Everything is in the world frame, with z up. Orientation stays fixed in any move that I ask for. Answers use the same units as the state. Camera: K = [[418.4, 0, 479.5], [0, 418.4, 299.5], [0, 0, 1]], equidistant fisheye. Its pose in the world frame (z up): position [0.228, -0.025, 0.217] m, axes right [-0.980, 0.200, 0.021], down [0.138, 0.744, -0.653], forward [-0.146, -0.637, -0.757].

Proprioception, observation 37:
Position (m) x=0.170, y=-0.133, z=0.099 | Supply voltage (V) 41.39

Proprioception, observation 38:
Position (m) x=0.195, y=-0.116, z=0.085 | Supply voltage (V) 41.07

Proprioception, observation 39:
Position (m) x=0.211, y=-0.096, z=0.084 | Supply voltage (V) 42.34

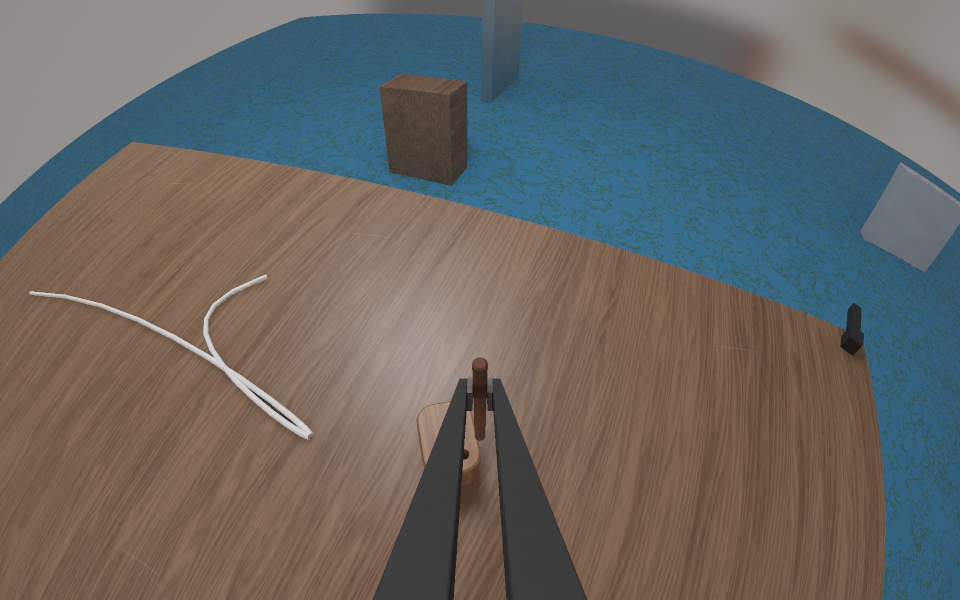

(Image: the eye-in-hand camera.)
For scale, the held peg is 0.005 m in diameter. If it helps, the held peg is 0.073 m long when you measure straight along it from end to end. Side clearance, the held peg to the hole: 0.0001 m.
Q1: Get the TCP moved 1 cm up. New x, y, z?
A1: x=0.211, y=-0.096, z=0.094

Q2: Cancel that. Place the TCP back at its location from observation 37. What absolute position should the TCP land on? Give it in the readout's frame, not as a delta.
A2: x=0.170, y=-0.133, z=0.099

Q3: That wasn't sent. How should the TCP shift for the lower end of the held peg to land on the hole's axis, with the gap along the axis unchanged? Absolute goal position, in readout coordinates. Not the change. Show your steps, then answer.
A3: Now at x=0.211, y=-0.096, z=0.084
Move by x=0.009, y=0.005, z=0.000
x: 0.211 + 0.009 = 0.220
y: -0.096 + 0.005 = -0.091
z: 0.084 + 0.000 = 0.084
Final answer: x=0.220, y=-0.091, z=0.084
